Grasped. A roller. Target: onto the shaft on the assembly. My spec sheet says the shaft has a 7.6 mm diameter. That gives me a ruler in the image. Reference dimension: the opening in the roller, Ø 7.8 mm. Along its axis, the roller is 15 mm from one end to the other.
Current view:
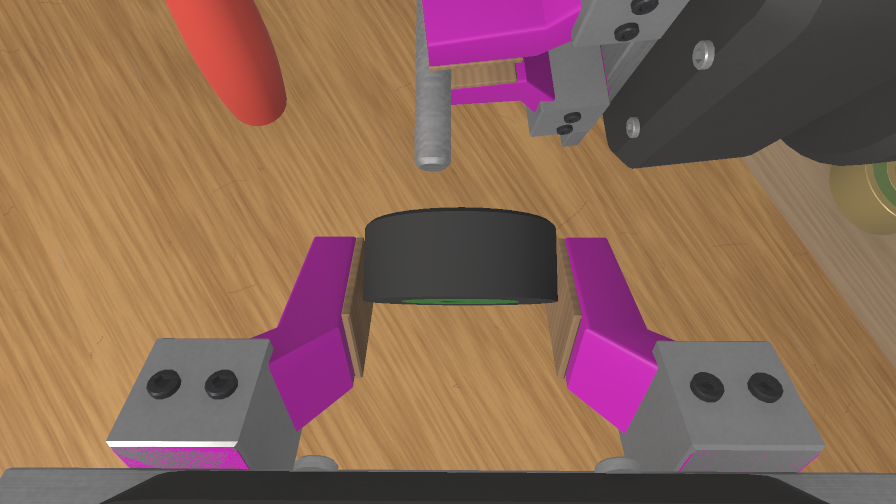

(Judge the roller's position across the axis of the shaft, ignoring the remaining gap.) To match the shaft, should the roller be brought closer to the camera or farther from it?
Farther
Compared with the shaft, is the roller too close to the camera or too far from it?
Too close
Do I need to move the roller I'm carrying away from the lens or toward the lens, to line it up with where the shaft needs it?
I need to move it away from the lens.
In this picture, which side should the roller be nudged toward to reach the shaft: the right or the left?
It should be nudged toward the left.
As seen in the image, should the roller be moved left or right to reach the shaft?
Left
